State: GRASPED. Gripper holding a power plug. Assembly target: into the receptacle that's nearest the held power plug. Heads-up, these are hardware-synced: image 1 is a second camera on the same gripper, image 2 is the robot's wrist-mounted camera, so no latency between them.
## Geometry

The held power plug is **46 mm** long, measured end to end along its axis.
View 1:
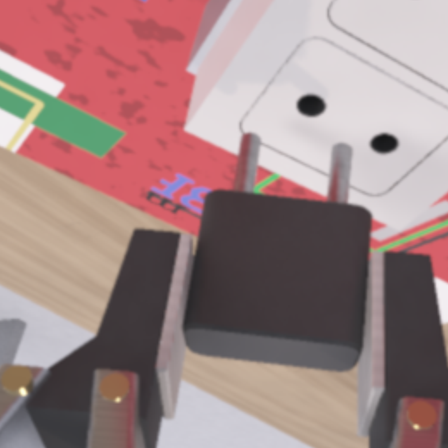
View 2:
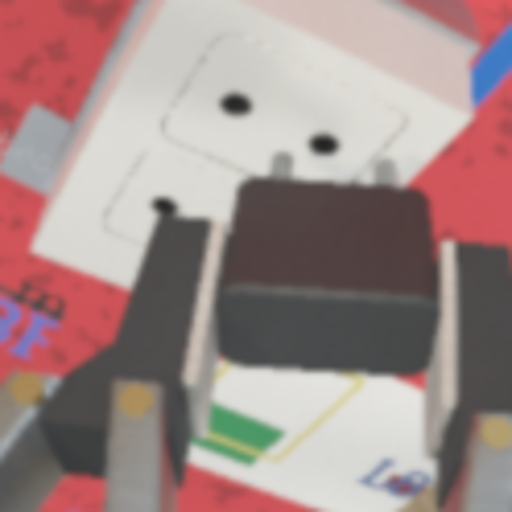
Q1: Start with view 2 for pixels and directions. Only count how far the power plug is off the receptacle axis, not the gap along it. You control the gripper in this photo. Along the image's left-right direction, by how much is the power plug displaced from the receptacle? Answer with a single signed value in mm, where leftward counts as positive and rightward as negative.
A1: -11 mm
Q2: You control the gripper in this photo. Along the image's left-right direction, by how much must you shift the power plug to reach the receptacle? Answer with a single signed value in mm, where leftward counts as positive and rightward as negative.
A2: +11 mm
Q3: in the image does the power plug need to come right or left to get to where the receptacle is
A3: left
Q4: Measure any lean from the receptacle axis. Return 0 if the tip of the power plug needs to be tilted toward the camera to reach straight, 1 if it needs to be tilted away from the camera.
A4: 0
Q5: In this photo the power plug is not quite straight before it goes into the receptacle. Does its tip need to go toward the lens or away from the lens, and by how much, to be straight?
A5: Toward the lens, 12°
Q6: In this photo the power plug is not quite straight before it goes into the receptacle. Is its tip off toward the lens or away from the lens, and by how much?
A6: Away from the lens, 12°
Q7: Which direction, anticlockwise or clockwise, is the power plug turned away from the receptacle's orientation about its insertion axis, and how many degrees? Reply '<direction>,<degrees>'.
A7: anticlockwise,28
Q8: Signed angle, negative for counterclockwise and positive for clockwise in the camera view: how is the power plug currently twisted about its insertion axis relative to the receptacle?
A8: -28°
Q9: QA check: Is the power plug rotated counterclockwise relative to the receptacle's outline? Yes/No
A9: Yes
